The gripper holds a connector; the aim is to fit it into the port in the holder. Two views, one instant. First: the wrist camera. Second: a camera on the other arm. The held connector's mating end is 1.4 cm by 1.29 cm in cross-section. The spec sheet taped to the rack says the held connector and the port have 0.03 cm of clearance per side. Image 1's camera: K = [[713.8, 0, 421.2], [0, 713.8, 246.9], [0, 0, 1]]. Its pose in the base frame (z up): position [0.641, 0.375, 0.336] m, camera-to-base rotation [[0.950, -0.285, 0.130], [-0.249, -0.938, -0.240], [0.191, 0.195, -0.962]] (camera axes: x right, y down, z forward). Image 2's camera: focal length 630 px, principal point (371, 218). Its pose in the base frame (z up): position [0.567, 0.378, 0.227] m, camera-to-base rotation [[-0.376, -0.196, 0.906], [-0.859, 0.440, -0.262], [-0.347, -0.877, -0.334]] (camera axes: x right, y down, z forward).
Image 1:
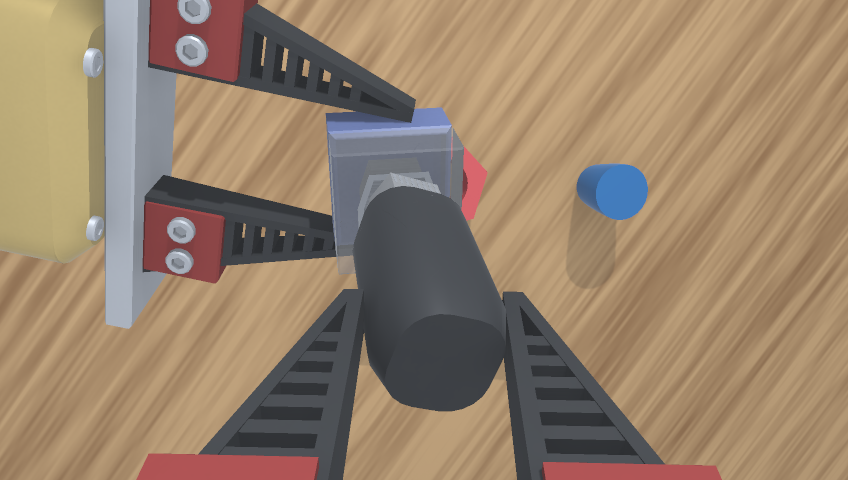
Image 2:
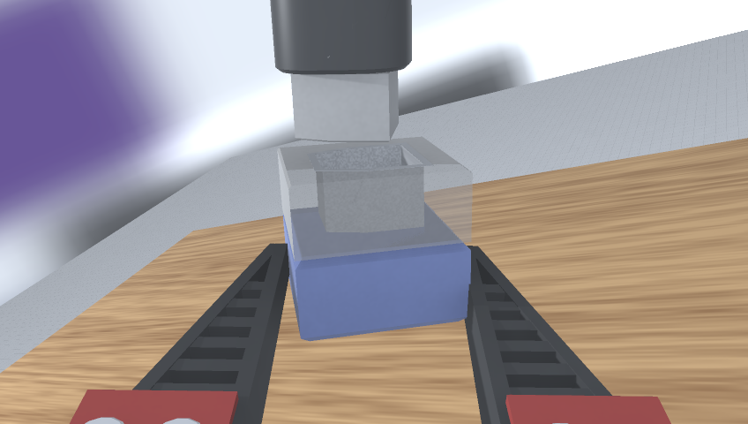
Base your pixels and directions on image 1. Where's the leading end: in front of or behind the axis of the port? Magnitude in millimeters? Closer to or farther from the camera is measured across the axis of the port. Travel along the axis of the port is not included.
In front, 2.5 mm

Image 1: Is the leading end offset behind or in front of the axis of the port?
In front

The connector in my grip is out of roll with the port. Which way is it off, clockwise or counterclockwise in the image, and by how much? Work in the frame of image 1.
Clockwise, by 19.4°.

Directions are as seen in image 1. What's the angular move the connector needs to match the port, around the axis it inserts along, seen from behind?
19.4 degrees counterclockwise
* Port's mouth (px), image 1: (399, 213)
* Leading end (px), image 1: (401, 211)
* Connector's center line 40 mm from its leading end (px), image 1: (439, 345)
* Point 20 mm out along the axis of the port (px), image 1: (415, 268)
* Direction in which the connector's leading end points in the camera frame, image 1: [-0.16, -0.50, 0.85]
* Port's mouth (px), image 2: (365, 157)
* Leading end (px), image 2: (348, 133)
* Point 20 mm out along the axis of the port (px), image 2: (360, 20)
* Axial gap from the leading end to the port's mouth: 4.0 mm
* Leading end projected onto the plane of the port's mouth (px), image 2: (349, 159)
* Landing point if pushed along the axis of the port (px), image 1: (398, 201)
